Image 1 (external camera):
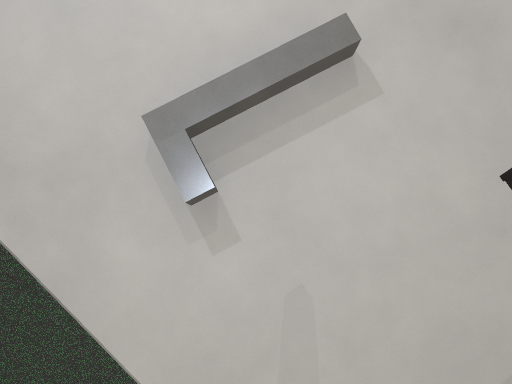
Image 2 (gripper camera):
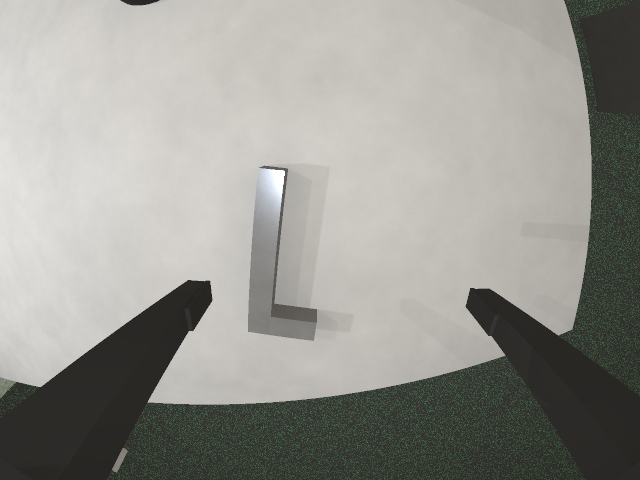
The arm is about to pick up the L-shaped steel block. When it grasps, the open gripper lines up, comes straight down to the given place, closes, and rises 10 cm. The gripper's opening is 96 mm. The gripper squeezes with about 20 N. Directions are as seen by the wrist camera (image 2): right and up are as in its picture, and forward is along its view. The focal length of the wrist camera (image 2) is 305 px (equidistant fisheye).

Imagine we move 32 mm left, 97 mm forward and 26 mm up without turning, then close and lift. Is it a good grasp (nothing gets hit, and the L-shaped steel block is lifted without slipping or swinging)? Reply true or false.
false
